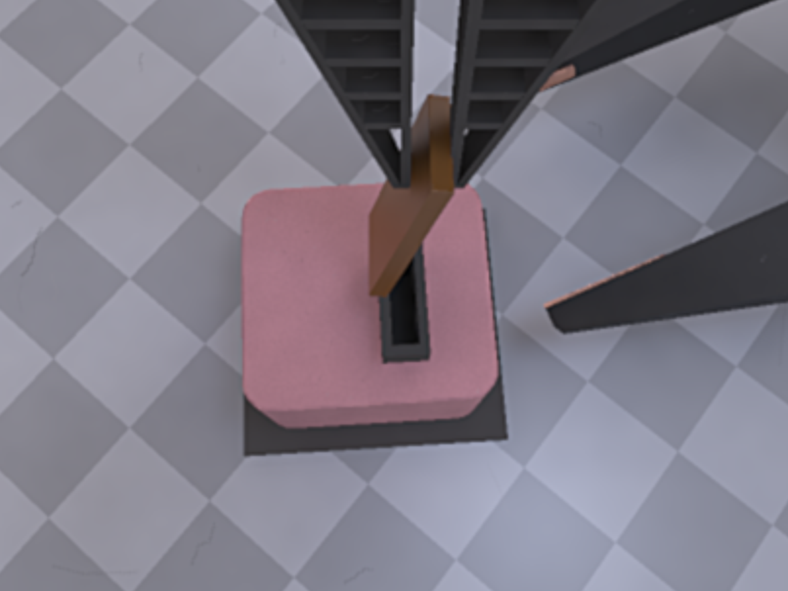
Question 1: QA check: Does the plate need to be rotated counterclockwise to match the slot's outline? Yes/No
Yes

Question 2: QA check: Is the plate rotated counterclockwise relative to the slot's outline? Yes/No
No

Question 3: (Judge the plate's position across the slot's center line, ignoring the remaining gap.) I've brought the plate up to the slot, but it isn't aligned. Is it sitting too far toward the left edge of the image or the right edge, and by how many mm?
The left edge, 5.7 mm

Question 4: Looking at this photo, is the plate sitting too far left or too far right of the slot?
It's sitting too far left.

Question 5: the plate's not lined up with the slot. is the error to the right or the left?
to the left

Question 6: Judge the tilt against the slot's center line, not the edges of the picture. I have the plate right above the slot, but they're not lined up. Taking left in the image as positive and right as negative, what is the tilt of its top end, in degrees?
-14°

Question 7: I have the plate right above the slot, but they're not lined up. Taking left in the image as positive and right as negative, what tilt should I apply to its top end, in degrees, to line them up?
14°

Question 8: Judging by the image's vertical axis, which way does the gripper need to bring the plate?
Down

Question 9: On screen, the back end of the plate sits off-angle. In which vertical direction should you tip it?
Down

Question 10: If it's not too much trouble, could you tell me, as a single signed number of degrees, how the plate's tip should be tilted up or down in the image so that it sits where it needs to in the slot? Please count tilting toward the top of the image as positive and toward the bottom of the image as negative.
+7°
